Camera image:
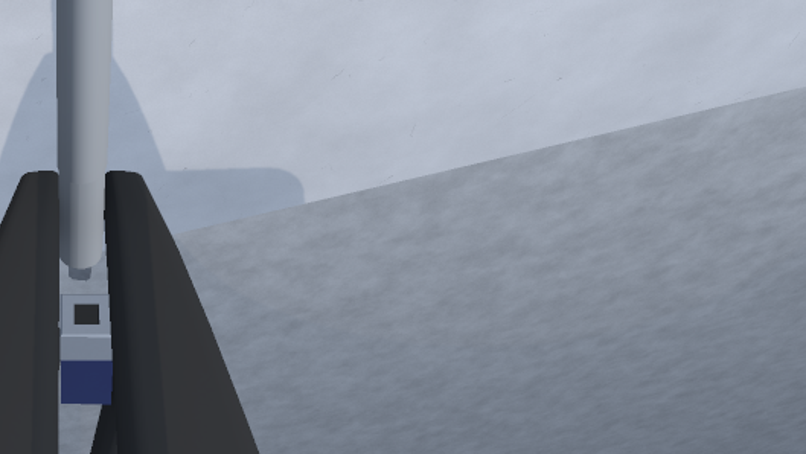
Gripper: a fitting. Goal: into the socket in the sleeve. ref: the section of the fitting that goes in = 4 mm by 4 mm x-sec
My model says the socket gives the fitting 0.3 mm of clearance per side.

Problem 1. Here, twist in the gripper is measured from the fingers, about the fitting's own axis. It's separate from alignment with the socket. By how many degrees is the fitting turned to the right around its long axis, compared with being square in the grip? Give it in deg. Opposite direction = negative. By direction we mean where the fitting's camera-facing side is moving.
-7

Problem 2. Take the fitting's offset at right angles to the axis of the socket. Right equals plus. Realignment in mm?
1.2 mm

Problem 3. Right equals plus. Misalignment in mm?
-1.2 mm

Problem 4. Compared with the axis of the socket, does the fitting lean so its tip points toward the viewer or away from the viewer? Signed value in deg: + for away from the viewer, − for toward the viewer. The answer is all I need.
-5

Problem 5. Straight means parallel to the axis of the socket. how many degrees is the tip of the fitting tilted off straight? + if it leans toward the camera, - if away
+5°

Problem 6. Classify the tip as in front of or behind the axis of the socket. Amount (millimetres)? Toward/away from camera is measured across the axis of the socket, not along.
0.6 mm behind

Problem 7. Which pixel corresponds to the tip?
(80, 275)

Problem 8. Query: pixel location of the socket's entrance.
(86, 313)

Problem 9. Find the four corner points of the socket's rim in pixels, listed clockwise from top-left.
(74, 304), (98, 304), (98, 323), (75, 323)

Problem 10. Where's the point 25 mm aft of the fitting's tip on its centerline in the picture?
(82, 172)

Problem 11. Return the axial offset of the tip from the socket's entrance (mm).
10.9

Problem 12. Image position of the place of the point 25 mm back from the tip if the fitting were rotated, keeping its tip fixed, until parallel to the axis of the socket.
(81, 180)

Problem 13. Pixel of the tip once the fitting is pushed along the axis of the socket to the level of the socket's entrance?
(80, 311)
